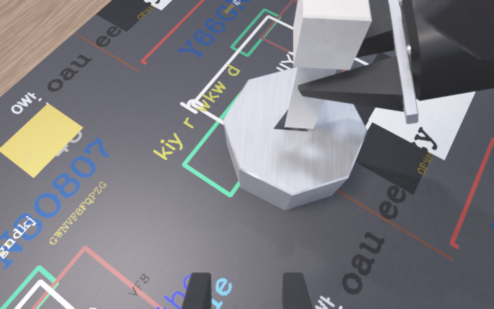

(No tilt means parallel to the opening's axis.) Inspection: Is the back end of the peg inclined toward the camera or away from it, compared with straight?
The back end is inclined 3° away from the camera.
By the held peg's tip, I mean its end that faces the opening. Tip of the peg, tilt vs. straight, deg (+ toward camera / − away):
3°
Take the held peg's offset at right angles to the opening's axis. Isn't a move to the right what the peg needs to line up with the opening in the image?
No
